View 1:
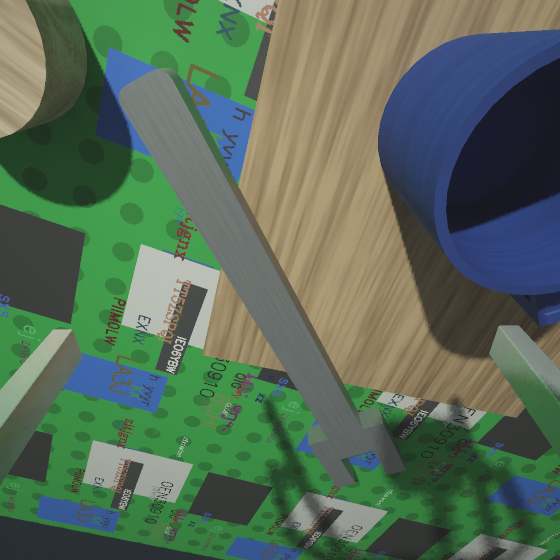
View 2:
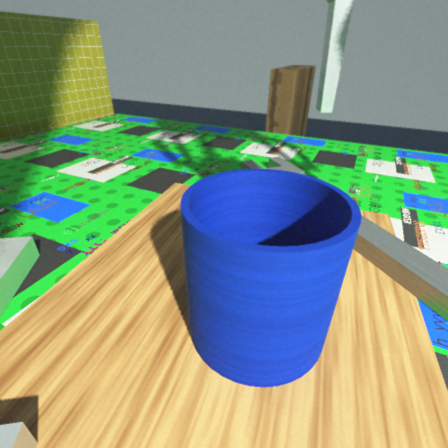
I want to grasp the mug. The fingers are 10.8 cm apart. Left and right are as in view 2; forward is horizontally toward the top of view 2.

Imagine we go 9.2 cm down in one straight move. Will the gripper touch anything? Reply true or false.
true
